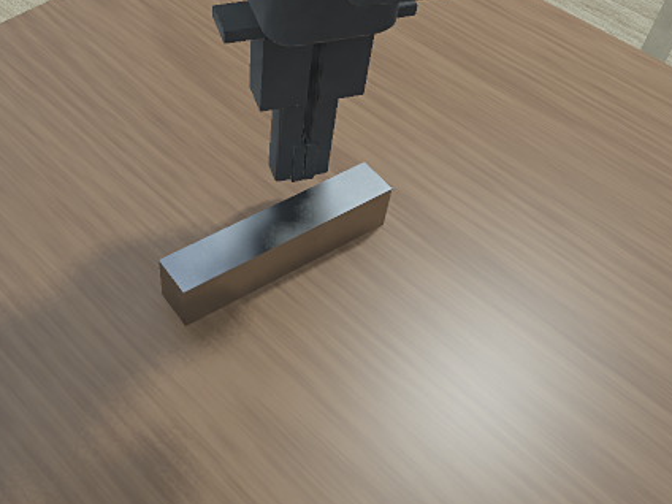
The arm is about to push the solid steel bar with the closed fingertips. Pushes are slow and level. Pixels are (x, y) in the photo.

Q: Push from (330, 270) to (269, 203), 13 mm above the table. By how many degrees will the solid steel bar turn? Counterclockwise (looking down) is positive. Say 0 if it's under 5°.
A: 28
